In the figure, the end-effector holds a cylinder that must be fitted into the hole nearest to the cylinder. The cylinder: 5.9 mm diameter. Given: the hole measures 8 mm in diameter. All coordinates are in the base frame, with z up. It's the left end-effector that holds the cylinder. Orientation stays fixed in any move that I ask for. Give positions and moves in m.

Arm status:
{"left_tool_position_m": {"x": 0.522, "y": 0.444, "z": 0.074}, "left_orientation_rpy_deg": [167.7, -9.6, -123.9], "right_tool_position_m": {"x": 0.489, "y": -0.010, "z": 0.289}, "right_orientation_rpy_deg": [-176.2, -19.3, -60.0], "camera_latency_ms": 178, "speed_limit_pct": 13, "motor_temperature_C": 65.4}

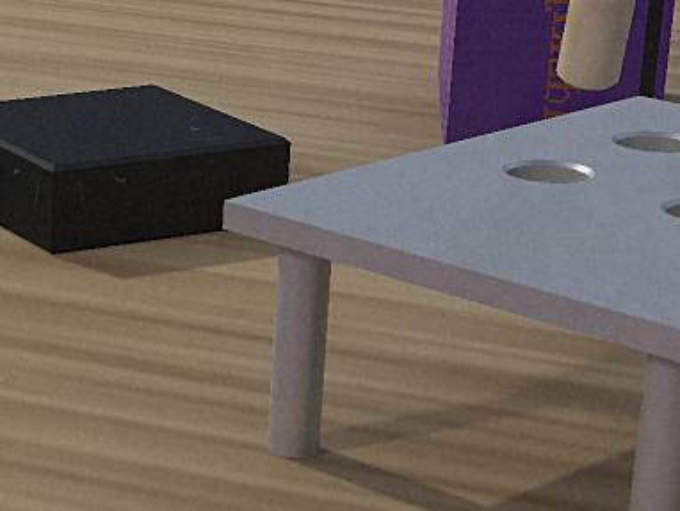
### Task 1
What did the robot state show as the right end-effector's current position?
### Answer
{"x": 0.489, "y": -0.010, "z": 0.289}
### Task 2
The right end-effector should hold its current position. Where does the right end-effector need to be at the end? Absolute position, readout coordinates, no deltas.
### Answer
{"x": 0.489, "y": -0.010, "z": 0.289}
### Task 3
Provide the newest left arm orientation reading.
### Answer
[167.7, -9.6, -123.9]
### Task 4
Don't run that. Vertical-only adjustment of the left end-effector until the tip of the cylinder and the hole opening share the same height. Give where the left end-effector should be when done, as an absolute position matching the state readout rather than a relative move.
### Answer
{"x": 0.522, "y": 0.444, "z": 0.064}
